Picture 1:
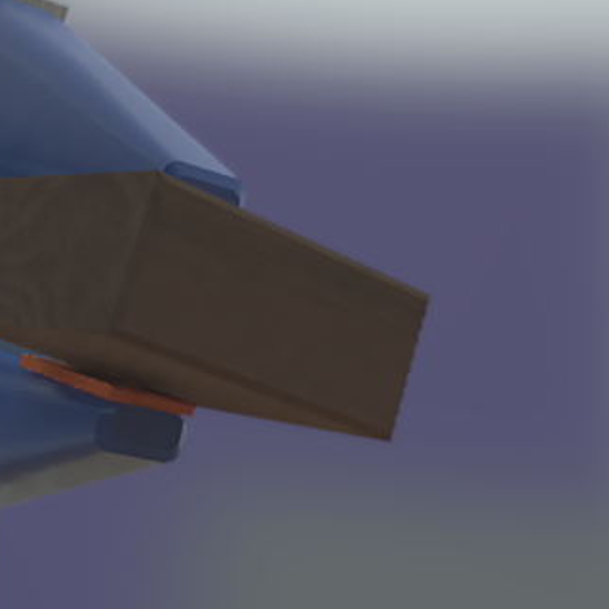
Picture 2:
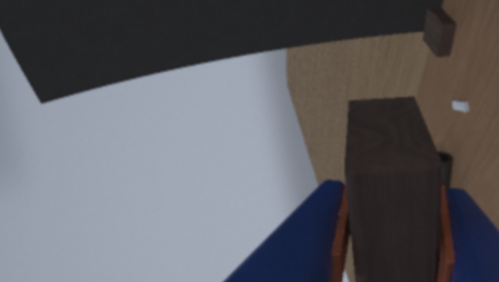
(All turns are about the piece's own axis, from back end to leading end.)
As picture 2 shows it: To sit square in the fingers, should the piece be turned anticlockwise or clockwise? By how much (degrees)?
Clockwise, 6.3 degrees
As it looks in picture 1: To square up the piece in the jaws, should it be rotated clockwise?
No
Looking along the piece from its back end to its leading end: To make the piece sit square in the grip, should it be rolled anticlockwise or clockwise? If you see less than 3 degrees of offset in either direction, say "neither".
Clockwise
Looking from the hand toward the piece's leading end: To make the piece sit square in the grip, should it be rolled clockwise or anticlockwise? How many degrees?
Clockwise, 6.3 degrees
